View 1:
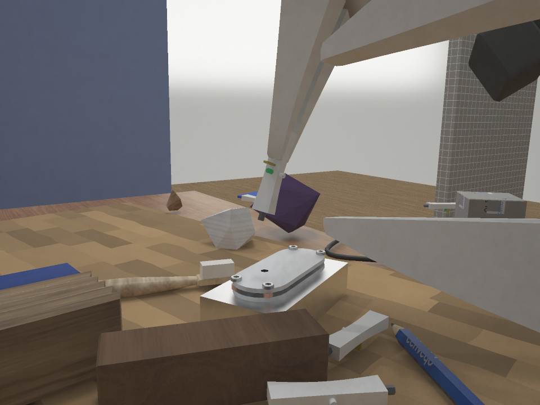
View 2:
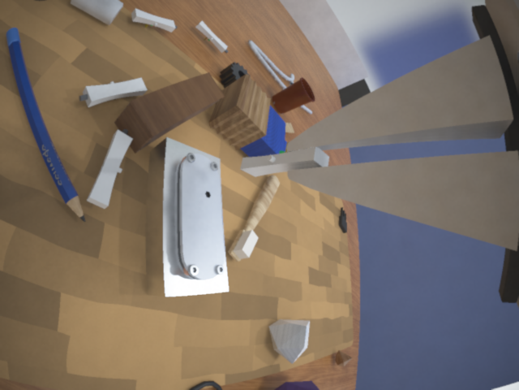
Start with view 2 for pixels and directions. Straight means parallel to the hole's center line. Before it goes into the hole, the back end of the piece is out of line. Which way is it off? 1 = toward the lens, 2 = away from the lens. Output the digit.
1

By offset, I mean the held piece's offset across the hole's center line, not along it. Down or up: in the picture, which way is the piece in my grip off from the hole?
up

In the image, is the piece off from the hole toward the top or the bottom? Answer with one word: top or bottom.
top

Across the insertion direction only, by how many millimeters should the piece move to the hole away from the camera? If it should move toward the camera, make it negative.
-2.4 mm

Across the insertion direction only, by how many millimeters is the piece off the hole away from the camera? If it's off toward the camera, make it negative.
+2.4 mm

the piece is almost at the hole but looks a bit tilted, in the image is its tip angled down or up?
its tip is angled up.
